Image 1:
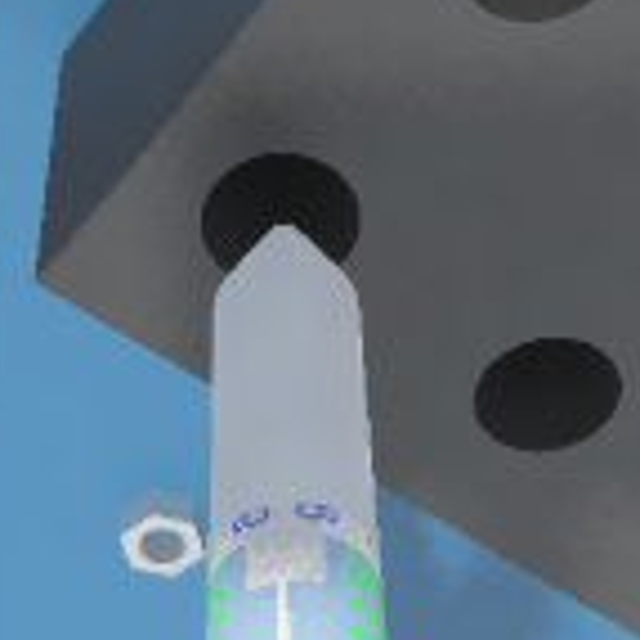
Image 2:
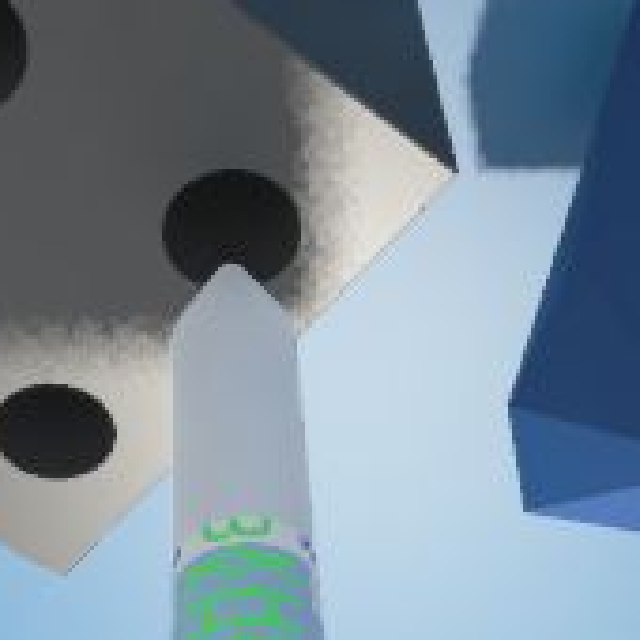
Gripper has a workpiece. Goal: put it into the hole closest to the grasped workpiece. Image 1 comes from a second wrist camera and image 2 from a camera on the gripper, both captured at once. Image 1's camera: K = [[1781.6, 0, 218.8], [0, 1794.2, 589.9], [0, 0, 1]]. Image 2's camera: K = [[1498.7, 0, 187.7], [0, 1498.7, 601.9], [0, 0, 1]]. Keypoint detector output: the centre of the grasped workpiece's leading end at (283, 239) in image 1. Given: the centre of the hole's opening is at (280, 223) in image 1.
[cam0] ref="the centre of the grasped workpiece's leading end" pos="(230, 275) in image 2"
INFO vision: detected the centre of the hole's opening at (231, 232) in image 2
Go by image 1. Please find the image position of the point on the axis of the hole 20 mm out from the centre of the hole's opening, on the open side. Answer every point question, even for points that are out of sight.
(285, 332)
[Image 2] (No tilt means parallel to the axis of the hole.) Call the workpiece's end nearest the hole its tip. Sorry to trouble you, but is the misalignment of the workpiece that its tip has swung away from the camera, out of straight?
No
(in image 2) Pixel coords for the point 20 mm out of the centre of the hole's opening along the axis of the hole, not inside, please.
(234, 322)
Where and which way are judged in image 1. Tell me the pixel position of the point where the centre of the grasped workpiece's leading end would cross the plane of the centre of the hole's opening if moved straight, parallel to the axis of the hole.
(282, 205)
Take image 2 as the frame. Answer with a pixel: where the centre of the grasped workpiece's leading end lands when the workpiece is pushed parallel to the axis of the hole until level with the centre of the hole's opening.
(229, 247)
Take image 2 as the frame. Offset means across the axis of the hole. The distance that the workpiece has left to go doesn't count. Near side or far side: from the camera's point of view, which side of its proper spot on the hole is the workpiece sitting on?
Far side
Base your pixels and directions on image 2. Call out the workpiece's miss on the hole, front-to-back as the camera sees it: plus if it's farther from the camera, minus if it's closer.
+2 mm
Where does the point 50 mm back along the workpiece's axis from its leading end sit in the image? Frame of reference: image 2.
(243, 555)
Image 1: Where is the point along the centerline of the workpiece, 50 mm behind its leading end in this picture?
(293, 552)
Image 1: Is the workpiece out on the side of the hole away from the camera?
No
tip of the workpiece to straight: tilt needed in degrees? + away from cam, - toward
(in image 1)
-2°
